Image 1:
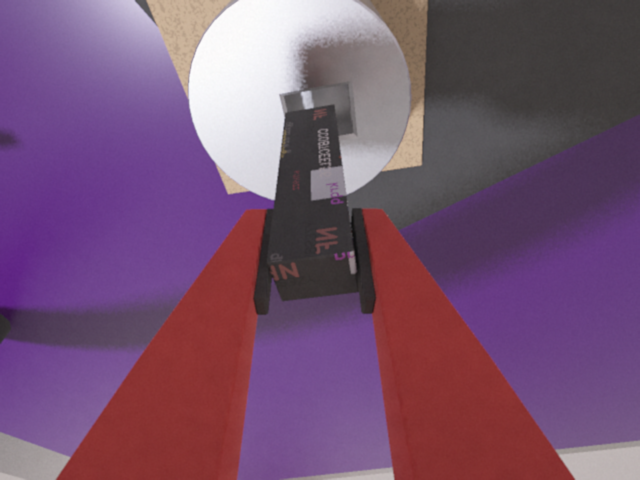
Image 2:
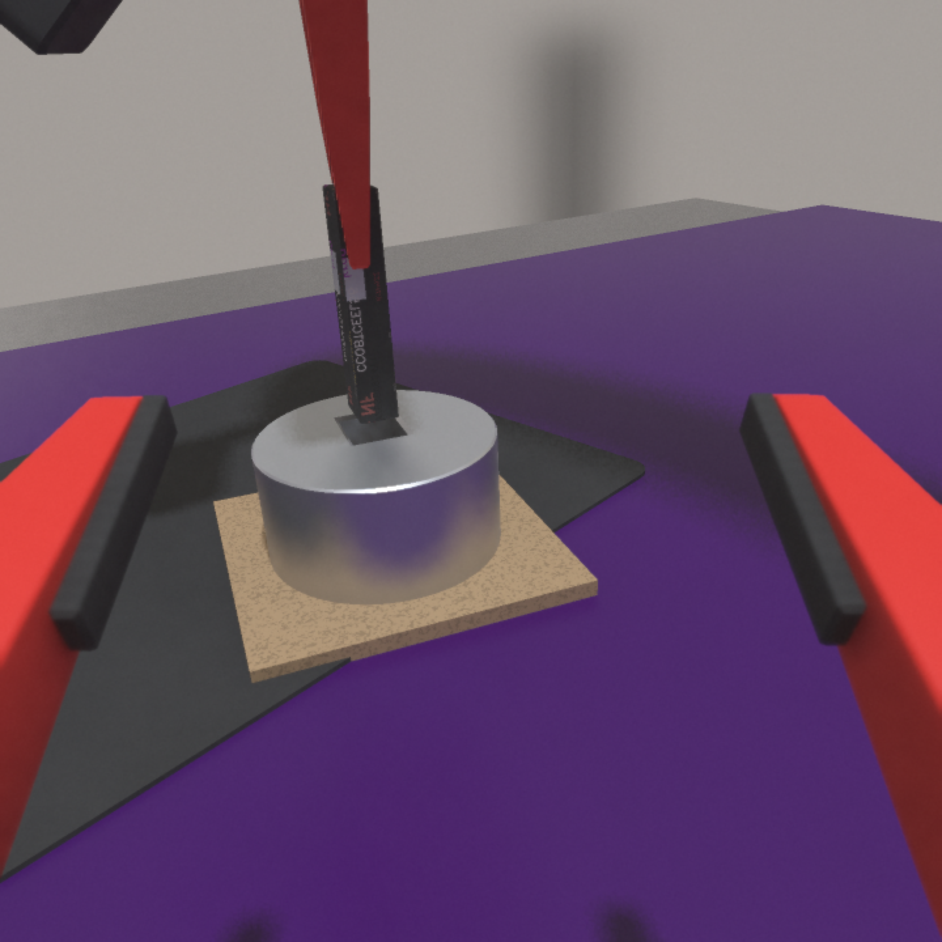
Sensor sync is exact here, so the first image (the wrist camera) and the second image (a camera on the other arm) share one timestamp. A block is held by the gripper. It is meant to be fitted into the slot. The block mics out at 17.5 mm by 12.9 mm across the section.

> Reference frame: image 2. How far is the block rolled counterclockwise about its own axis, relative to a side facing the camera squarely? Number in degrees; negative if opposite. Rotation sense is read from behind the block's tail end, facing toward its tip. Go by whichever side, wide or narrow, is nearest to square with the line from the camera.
+12
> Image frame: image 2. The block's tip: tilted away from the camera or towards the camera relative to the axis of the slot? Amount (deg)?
0 deg
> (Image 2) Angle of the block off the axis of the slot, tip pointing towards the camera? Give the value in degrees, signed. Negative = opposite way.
0
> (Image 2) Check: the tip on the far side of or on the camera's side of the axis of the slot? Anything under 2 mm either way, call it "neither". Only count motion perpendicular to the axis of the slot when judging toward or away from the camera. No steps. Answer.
Camera's side
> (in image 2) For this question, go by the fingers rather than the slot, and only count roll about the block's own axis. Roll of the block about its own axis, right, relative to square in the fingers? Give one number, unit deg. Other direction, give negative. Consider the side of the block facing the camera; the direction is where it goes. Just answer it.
+10
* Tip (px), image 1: [312, 125]
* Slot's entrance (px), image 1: [320, 116]
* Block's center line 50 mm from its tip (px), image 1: [314, 212]
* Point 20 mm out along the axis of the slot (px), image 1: [320, 142]
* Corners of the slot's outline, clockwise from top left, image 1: [283, 96], [348, 85], [353, 135], [294, 144]
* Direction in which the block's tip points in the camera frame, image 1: [-0.02, -0.69, 0.73]
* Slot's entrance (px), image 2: [372, 425]
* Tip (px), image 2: [373, 412]
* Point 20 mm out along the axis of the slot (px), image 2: [366, 370]
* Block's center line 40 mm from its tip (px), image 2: [360, 293]
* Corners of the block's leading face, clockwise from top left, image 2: [348, 406], [384, 400], [399, 417], [360, 424]
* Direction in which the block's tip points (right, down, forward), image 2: [0.05, 0.90, 0.44]
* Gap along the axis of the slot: 6.0 mm
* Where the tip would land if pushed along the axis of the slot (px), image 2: [375, 428]
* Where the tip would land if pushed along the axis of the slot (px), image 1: [312, 118]
